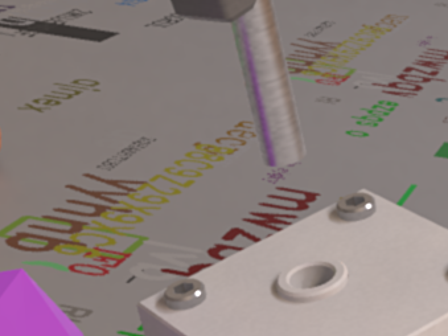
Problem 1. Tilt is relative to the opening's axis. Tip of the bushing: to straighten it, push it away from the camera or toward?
Away
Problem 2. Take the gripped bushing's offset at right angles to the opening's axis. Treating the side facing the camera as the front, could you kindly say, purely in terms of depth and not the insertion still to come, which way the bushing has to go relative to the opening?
Toward the back
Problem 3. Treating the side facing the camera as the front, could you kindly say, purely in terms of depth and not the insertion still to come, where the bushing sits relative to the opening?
In front of it
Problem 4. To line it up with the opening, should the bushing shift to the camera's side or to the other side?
the other side
